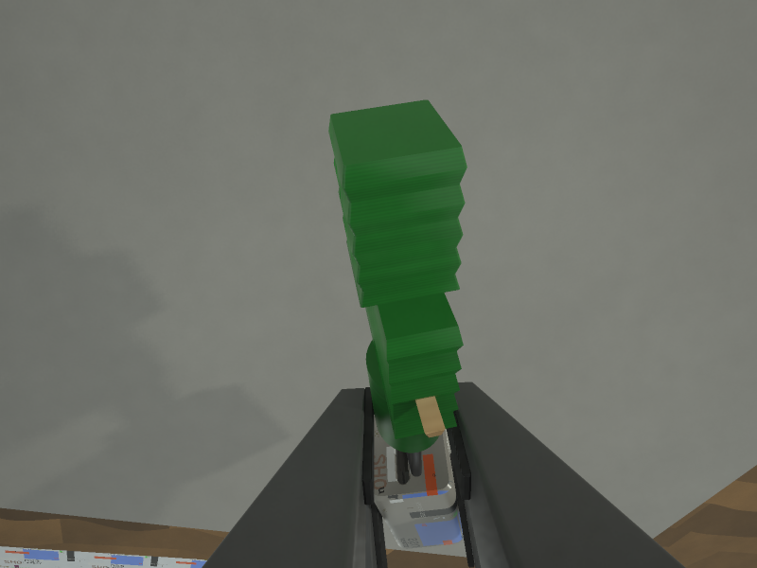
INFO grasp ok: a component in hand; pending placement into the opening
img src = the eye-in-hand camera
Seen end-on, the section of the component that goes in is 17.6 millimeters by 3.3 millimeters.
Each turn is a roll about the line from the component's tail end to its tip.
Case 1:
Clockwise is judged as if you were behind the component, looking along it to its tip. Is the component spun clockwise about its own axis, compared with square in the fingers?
No
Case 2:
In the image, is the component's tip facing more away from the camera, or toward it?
Away
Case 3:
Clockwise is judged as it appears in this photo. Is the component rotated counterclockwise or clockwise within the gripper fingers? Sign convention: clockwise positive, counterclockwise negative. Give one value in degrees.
-9
